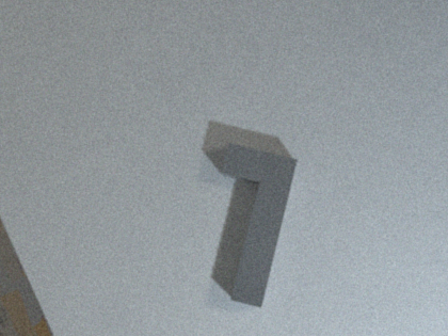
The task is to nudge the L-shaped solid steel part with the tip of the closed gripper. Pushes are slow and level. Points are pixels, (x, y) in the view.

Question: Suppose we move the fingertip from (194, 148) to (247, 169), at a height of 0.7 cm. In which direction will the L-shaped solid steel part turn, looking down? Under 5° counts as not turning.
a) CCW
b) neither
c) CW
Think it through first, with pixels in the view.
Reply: In the view, it goes mostly right.
The center of mass is at (260, 215).
The push's line passes above the center of mass.
Pushing right, above the center of mass, turns it clockwise.
Answer: c
